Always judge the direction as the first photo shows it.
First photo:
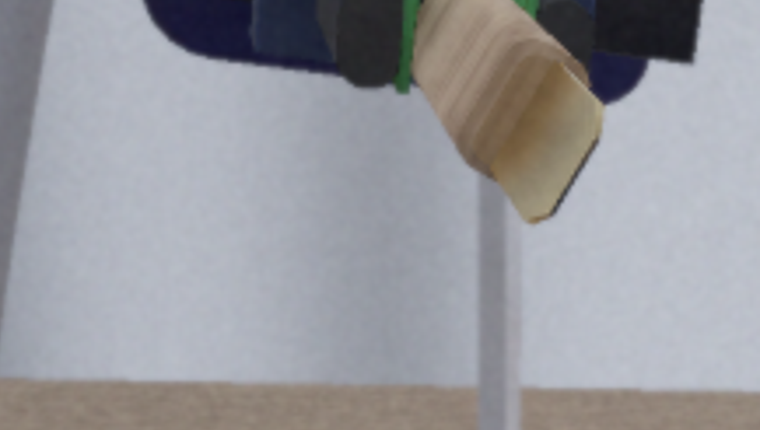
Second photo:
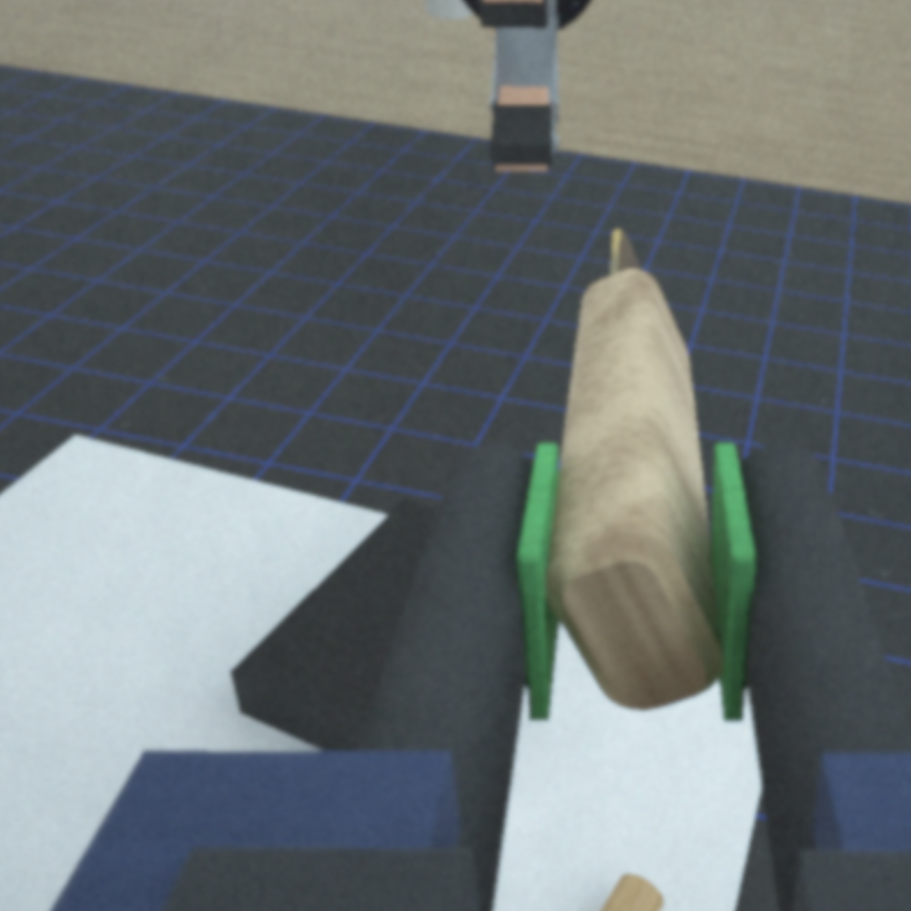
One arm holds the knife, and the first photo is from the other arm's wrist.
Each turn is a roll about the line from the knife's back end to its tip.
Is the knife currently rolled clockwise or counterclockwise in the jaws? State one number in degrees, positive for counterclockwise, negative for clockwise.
-23.7

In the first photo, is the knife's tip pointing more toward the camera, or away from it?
Toward
